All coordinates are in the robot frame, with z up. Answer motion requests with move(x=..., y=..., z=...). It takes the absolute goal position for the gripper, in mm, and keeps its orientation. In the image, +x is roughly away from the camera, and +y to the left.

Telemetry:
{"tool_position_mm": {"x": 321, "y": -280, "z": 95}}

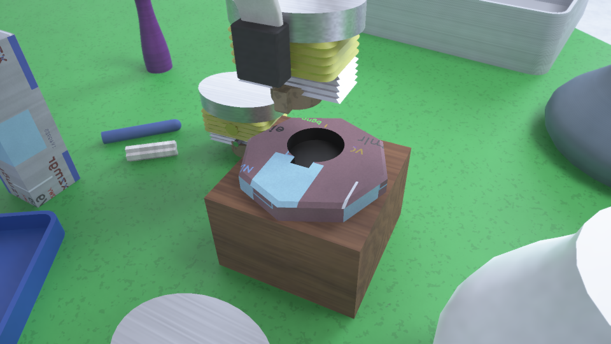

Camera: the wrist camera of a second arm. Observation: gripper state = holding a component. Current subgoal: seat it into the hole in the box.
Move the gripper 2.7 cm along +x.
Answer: move(x=348, y=-280, z=95)
